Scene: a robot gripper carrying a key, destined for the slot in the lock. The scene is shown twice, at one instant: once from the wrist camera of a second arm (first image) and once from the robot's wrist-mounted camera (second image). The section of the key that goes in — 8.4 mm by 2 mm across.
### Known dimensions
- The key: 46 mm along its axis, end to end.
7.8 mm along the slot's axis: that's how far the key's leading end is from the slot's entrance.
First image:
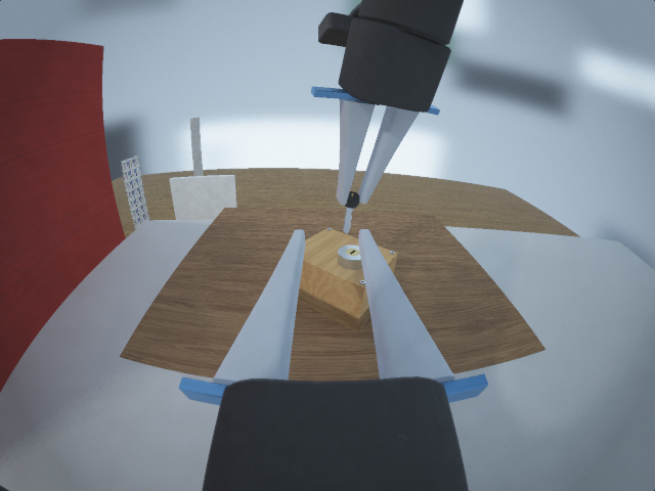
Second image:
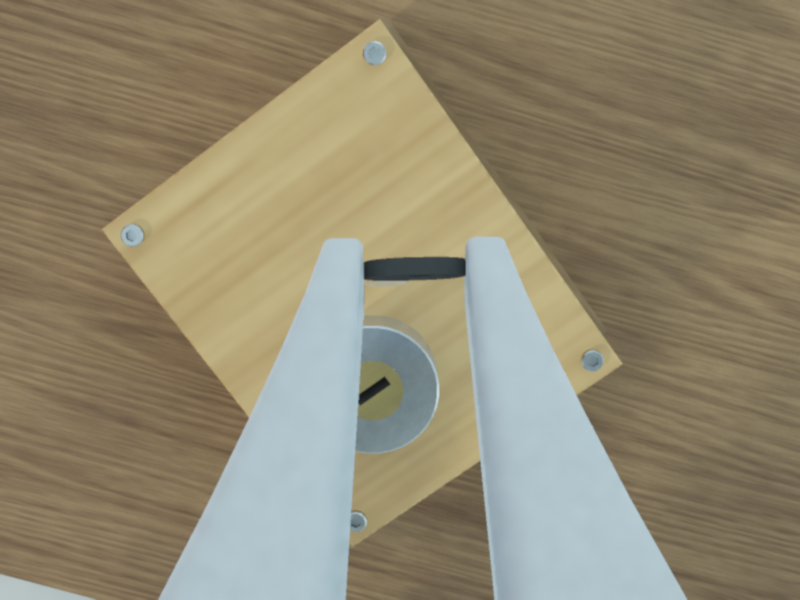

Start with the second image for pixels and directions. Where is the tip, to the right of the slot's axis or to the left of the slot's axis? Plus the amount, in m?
Right, 0.0027 m

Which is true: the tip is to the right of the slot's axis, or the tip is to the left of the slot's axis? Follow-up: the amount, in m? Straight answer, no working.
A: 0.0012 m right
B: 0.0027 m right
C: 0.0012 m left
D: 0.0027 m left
B

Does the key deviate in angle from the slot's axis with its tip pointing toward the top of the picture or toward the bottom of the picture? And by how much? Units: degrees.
Down, 14 degrees

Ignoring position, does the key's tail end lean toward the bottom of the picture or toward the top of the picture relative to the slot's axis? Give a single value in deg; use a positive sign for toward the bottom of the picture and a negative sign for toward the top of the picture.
-14

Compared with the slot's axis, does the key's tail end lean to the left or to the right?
Right

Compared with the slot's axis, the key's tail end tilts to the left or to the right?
Right

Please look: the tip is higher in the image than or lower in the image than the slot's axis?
Higher

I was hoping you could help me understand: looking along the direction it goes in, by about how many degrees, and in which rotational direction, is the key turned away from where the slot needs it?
35° clockwise

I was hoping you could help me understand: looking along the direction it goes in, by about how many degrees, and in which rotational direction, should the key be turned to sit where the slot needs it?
35° counterclockwise
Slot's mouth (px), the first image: (352, 252)
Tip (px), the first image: (346, 233)
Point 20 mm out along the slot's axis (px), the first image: (355, 234)
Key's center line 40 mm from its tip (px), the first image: (352, 197)
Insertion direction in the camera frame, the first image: [-0.06, 0.87, 0.49]
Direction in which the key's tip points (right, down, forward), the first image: [-0.15, 0.96, 0.22]
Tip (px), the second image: (382, 282)
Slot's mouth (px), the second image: (372, 390)
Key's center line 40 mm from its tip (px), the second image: (417, 268)
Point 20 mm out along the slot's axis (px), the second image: (369, 418)
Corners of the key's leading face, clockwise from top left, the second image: (377, 277), (388, 277), (388, 286), (377, 286)
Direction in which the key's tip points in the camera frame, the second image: [-0.17, 0.04, 0.98]
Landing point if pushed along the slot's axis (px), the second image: (383, 275)
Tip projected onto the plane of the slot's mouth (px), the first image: (345, 239)

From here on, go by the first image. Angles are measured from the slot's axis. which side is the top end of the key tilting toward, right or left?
right

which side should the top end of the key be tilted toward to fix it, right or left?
left

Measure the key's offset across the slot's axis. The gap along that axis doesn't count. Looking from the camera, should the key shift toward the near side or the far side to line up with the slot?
Near side
